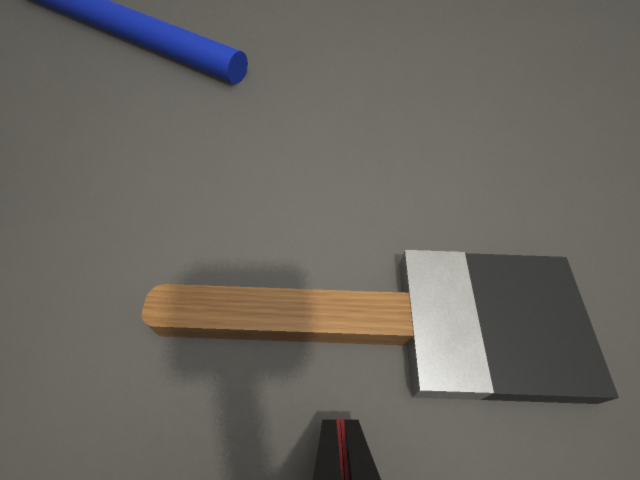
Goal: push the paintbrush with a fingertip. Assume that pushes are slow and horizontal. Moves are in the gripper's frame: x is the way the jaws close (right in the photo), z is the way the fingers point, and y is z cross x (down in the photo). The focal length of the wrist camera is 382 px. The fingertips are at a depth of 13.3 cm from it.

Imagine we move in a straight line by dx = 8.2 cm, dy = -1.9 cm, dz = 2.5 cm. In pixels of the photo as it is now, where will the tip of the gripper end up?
(543, 343)

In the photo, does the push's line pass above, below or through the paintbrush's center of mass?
Below it

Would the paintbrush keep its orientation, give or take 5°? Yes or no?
No
